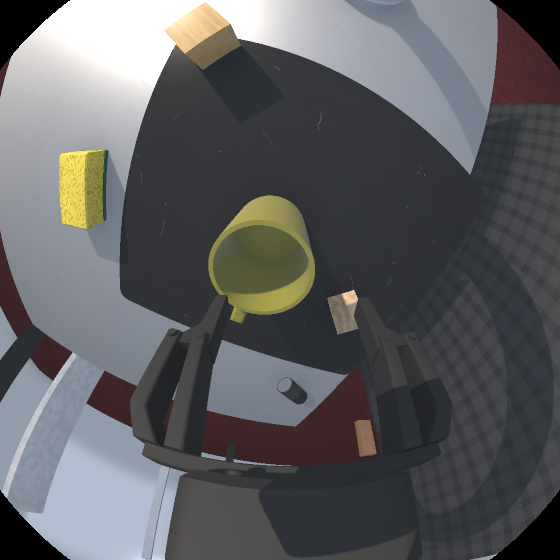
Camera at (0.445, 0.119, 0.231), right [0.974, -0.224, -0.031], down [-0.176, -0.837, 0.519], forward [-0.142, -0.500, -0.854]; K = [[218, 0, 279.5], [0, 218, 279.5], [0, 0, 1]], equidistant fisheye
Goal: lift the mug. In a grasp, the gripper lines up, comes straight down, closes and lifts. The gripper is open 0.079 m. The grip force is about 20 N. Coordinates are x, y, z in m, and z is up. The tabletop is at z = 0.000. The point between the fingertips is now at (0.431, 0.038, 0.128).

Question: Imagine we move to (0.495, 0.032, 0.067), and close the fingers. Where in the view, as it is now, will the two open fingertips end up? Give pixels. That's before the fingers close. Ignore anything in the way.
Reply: (320, 253) and (403, 257)

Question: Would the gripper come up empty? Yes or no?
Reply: Yes
